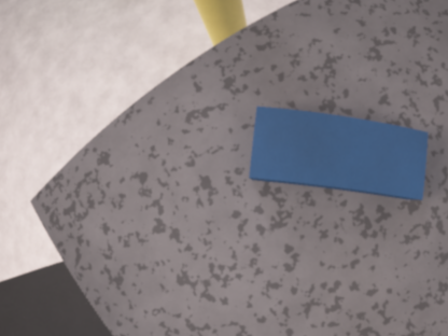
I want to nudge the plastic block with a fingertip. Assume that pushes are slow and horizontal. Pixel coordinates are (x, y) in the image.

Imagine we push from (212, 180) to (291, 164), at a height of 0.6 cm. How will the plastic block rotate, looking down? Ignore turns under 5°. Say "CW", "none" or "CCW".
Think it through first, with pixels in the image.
In the image, it goes mostly right.
The center of mass is at (339, 154).
The push's line passes through the center of mass.
Pushing right, through the center of mass, slides it with almost no turn.
Answer: none
